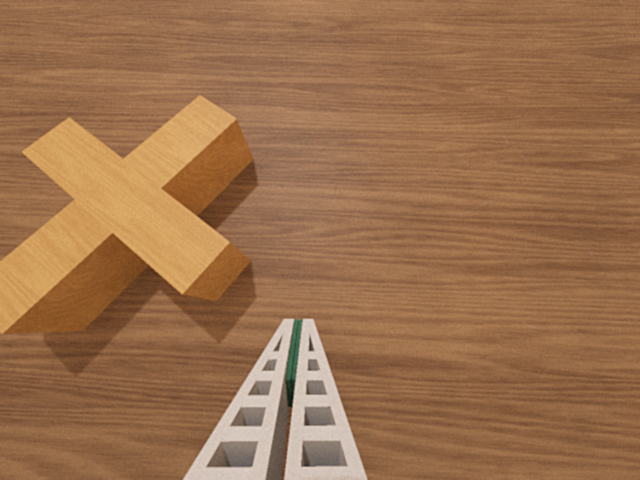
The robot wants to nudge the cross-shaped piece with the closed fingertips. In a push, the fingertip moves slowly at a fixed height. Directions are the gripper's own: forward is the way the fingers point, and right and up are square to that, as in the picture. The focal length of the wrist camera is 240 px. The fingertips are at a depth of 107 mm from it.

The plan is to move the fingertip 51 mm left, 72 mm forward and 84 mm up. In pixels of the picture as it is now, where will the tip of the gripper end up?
(216, 133)

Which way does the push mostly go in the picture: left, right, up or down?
up

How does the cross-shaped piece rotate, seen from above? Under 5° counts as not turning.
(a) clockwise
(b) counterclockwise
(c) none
b
